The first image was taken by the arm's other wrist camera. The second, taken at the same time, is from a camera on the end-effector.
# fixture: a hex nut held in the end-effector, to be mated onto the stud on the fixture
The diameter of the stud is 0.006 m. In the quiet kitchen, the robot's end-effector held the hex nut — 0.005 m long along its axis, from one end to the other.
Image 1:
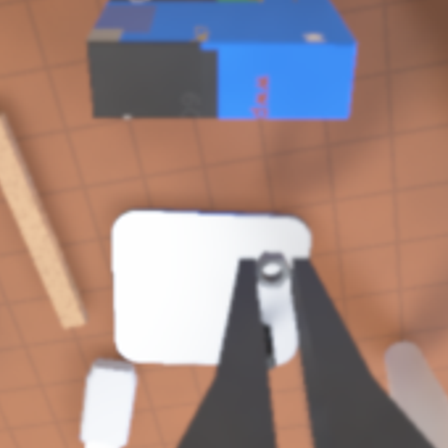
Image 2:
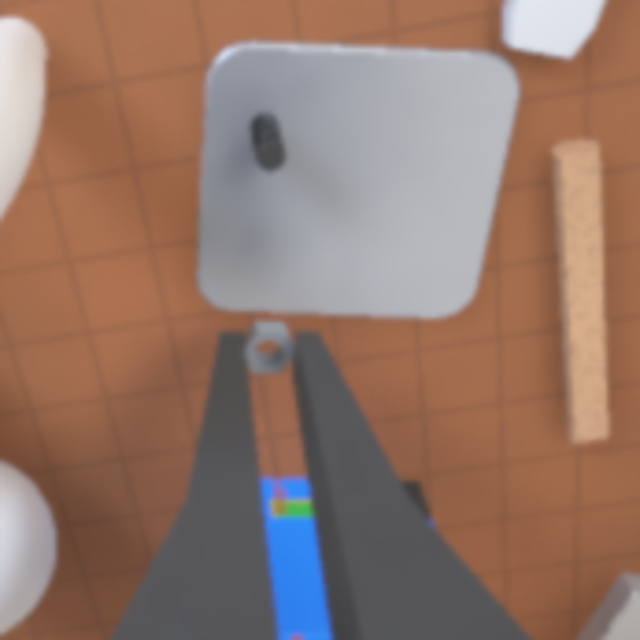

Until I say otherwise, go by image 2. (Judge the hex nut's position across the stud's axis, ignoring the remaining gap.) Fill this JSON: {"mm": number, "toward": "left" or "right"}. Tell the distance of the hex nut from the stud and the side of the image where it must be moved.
{"mm": 6.8, "toward": "right"}
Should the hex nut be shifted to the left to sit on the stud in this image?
No
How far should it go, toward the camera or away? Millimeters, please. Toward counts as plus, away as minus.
+38.8 mm
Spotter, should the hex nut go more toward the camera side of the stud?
Yes
